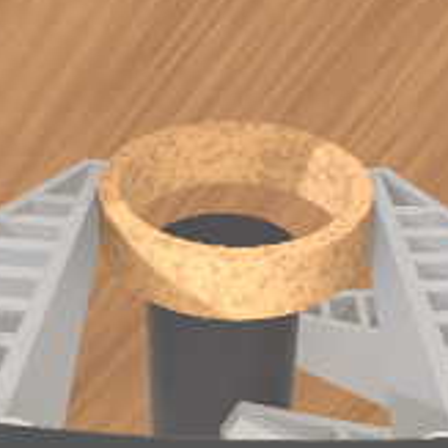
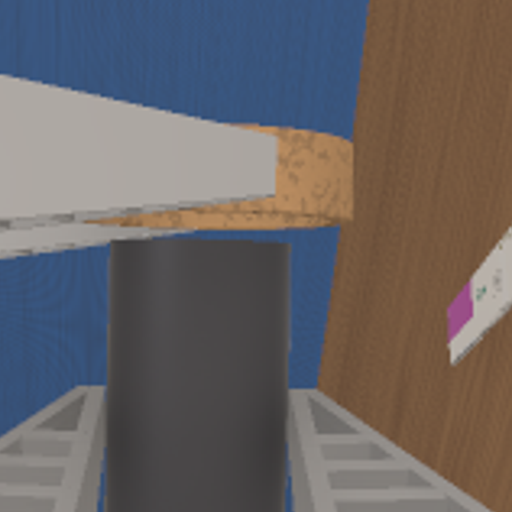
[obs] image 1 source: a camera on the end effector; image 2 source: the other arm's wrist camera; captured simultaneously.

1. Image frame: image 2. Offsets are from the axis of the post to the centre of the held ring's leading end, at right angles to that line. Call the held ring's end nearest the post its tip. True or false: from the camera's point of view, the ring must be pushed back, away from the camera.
True
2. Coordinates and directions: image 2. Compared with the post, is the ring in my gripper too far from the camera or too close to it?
It's too close to the camera.
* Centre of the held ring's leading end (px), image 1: (233, 238)
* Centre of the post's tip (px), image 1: (224, 255)
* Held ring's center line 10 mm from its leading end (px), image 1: (235, 183)
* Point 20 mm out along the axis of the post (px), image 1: (226, 142)
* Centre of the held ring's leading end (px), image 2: (202, 220)
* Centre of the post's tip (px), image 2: (200, 243)
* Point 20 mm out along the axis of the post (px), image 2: (203, 99)
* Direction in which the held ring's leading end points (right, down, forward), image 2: [-0.02, 0.99, -0.15]
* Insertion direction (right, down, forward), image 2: [-0.02, 0.99, -0.15]
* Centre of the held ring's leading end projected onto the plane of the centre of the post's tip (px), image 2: (202, 242)
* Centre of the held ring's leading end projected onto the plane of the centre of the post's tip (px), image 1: (233, 254)
